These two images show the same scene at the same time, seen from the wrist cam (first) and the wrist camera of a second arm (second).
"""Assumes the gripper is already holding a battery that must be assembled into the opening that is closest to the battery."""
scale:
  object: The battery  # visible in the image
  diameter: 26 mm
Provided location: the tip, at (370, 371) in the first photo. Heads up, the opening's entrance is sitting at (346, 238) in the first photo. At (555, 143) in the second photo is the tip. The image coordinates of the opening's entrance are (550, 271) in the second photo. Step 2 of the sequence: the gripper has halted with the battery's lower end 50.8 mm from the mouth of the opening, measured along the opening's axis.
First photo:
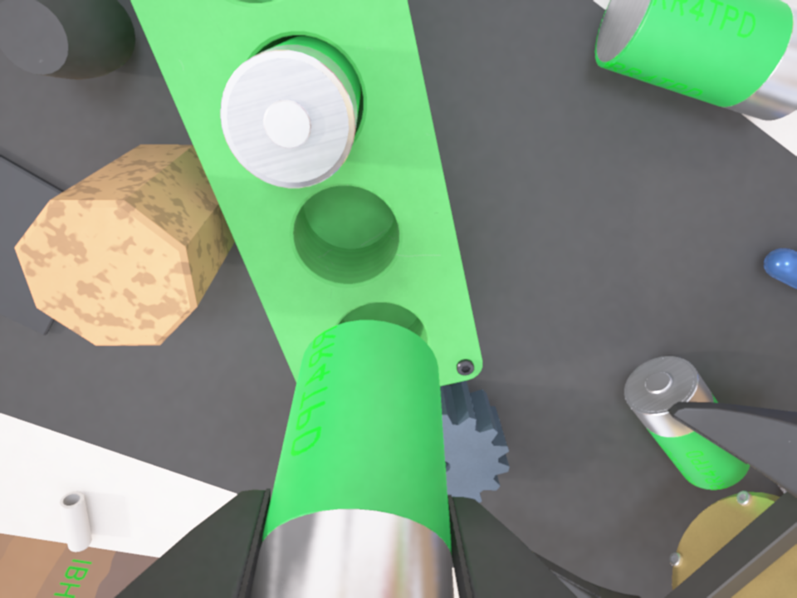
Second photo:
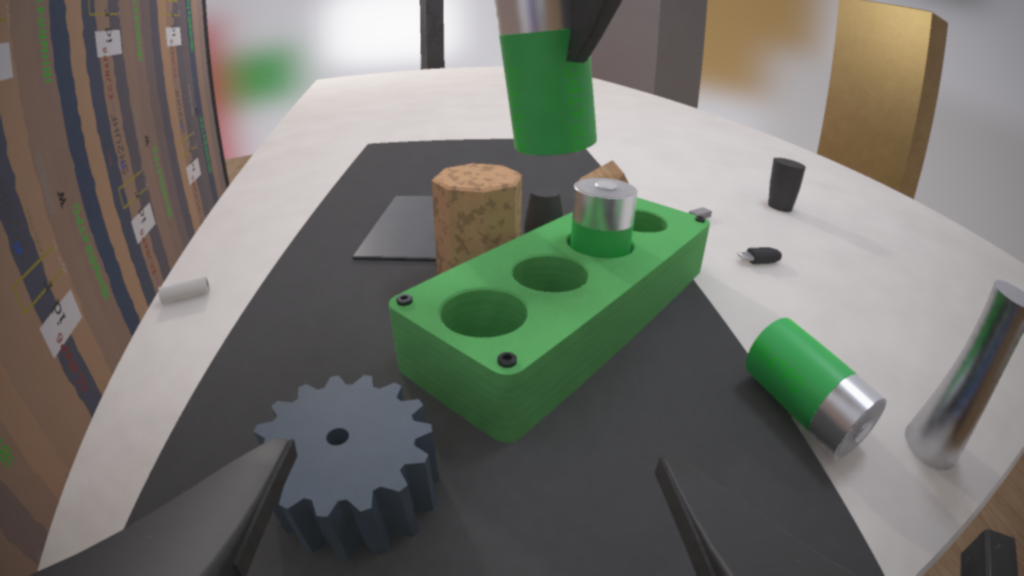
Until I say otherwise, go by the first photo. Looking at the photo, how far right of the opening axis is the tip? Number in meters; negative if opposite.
+0.007

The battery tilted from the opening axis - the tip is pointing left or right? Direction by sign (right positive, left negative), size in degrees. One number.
+2

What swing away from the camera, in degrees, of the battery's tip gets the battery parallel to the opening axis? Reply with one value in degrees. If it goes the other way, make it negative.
+8

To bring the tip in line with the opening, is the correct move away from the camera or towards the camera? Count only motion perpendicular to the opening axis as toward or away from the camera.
Towards

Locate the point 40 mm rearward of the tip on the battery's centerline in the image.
(354, 590)

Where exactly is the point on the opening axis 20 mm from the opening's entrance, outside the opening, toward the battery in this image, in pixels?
(342, 271)

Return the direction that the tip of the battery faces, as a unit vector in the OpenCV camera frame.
[0.01, -0.61, 0.79]

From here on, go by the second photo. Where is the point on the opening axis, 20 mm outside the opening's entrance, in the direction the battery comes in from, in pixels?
(553, 222)

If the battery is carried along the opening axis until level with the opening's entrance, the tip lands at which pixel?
(548, 283)

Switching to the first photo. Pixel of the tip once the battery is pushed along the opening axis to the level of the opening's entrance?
(371, 258)

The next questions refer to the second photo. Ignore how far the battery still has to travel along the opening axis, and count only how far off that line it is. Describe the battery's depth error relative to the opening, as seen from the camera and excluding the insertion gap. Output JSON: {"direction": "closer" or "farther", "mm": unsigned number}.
{"direction": "closer", "mm": 9}

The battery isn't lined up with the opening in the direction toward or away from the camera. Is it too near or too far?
Too near

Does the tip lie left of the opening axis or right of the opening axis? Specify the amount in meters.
0.000 m
